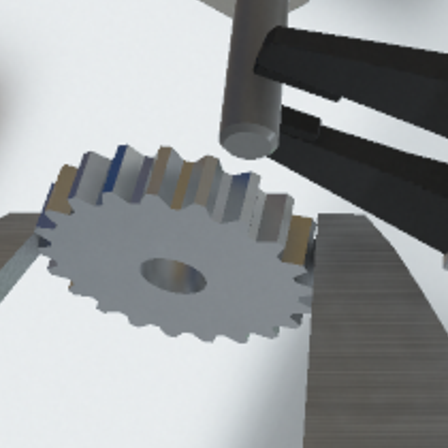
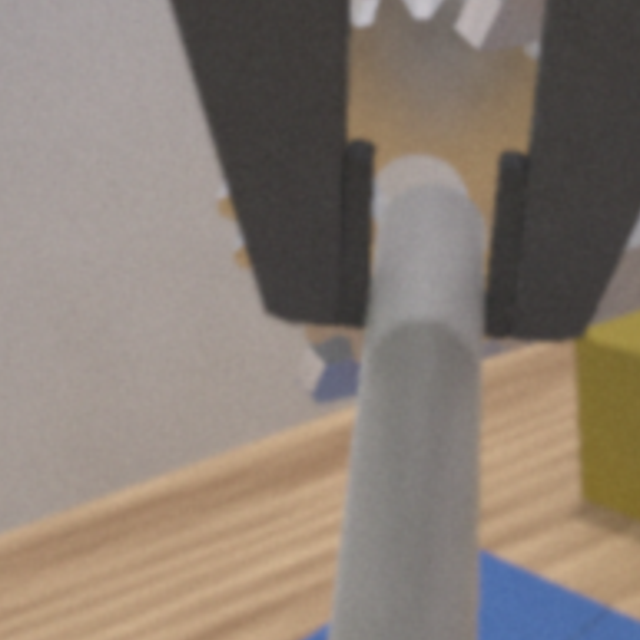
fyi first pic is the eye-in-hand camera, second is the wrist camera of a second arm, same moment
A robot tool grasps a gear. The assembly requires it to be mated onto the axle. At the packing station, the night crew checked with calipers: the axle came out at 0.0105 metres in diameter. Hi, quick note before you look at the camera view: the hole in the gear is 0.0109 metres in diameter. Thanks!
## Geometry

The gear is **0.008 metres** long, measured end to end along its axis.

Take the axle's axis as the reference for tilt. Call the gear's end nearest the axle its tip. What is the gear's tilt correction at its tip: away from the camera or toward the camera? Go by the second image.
The tip needs 7° away from the camera.
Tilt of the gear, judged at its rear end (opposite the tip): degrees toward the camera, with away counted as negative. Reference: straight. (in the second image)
-7°
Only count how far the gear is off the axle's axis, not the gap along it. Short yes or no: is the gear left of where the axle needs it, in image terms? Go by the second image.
Yes
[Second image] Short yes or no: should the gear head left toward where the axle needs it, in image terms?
No
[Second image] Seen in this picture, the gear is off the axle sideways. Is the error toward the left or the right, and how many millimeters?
Toward the left, 1.6 mm
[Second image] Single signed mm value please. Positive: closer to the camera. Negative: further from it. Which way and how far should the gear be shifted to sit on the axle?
8.7
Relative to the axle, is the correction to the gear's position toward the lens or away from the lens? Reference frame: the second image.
Toward the lens
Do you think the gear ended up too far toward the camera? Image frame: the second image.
No
